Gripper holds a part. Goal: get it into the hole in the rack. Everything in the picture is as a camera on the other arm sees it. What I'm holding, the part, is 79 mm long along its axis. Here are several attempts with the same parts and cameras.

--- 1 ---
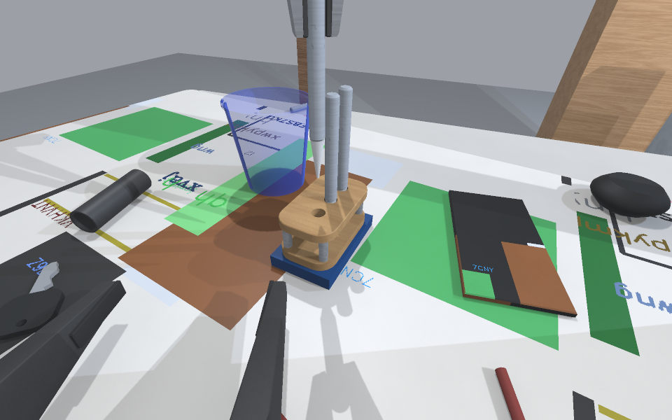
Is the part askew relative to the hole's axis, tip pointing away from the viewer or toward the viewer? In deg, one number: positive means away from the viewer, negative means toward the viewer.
0
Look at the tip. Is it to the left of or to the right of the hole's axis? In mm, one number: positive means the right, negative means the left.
0.0
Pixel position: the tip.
(317, 177)

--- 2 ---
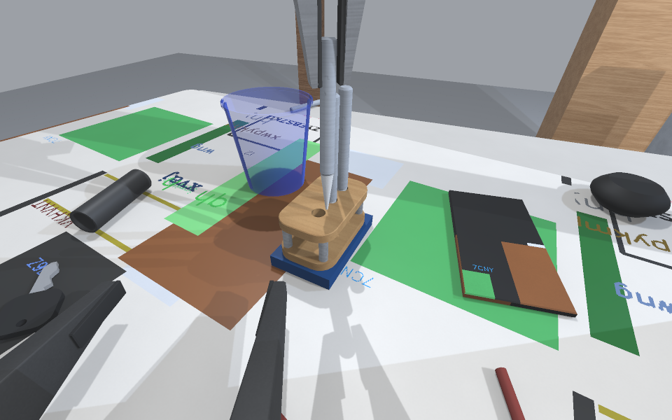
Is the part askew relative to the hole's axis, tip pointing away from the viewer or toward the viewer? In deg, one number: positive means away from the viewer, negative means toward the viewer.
-6
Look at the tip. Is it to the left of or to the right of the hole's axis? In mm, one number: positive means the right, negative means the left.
4.5
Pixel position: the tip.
(326, 209)

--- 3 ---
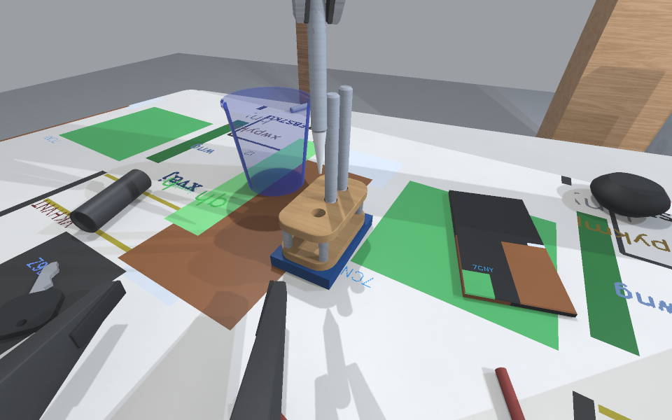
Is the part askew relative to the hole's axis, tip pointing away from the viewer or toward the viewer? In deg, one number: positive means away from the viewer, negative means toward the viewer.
-6
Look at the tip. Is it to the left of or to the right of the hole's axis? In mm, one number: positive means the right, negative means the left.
1.2
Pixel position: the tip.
(320, 173)

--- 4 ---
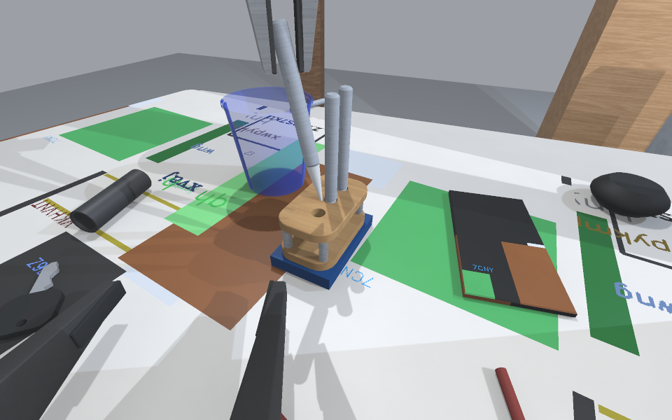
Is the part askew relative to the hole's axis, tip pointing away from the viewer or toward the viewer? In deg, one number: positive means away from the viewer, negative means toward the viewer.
-4
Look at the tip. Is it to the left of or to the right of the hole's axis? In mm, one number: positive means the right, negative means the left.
1.6
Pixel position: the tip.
(321, 200)

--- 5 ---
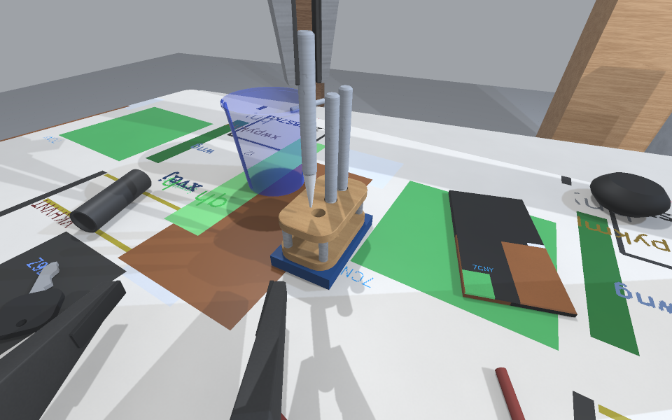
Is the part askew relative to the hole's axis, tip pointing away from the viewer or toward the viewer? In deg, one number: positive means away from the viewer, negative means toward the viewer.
0
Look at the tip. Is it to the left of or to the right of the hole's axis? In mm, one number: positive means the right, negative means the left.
-3.9
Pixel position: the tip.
(310, 206)

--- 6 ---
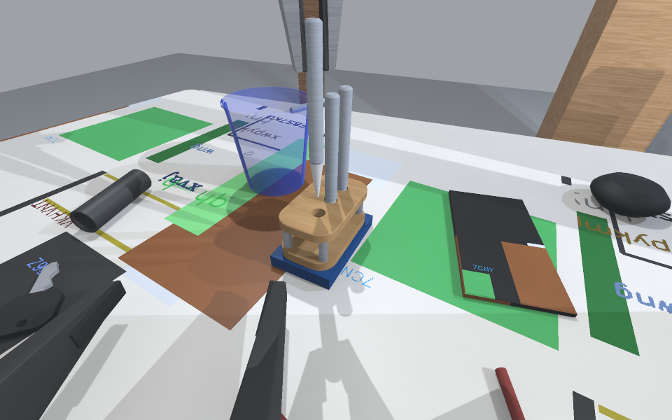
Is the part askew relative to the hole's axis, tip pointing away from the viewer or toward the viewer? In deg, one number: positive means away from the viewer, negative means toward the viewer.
-1
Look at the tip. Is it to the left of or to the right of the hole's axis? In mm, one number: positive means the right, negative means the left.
-0.3
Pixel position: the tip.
(317, 196)

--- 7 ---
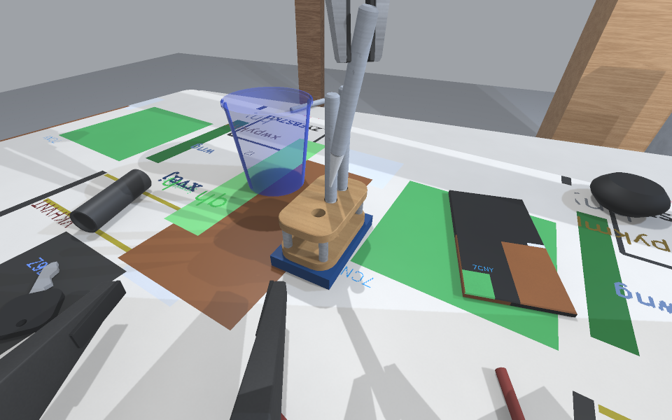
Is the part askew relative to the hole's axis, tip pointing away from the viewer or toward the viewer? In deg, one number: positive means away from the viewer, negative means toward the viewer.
7
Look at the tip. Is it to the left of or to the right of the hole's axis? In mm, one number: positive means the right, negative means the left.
6.3
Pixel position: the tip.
(330, 186)
